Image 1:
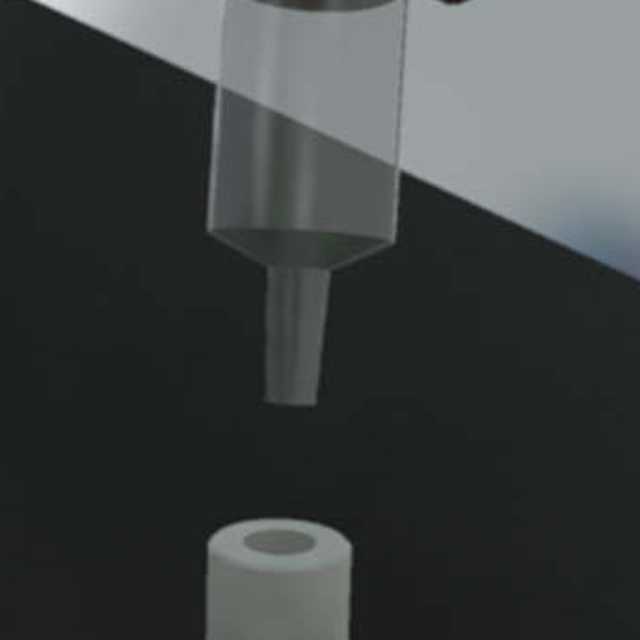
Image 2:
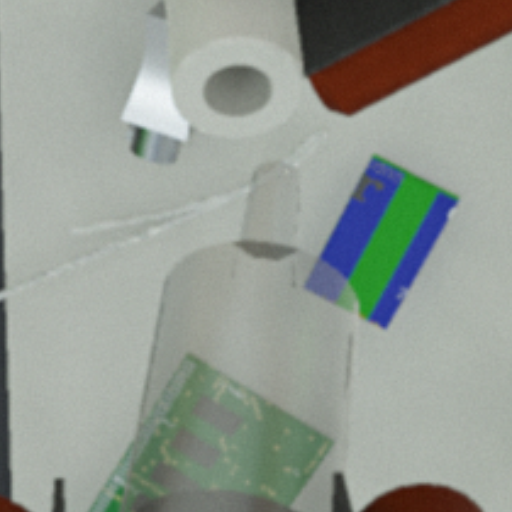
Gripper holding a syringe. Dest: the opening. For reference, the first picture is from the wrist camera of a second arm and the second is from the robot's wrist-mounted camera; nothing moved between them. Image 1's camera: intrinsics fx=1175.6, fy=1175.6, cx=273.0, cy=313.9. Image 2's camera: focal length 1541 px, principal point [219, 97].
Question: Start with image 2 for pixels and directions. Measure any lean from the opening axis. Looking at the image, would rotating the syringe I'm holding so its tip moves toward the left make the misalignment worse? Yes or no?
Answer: No
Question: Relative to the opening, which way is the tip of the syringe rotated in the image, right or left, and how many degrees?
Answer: Right, 10 degrees
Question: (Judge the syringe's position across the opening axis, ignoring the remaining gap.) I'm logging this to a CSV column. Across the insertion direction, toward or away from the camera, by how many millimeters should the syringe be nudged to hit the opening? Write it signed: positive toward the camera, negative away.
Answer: -1.9
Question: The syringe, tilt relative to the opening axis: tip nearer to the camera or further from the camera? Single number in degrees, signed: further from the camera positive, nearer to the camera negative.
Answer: -1
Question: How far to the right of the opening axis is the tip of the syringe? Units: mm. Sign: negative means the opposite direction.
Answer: +3.2
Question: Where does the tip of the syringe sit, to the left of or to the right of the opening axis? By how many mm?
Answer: 3.2 mm right
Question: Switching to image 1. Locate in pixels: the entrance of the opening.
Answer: [279, 541]
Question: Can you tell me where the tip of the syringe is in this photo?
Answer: [290, 403]
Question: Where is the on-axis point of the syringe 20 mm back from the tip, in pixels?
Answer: [303, 196]
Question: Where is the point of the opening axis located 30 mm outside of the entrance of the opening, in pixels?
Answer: [287, 246]
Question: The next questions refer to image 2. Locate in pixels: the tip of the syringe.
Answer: [277, 177]
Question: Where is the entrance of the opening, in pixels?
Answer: [237, 91]
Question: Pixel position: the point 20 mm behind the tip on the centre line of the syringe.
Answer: [255, 340]
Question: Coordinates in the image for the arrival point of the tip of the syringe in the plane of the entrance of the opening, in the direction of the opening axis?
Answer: [265, 75]
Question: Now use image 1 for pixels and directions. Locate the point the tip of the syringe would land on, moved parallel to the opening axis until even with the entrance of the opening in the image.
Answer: [286, 554]
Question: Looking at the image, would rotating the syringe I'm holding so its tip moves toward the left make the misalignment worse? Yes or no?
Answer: Yes
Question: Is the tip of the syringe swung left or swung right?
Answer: It's swung left.
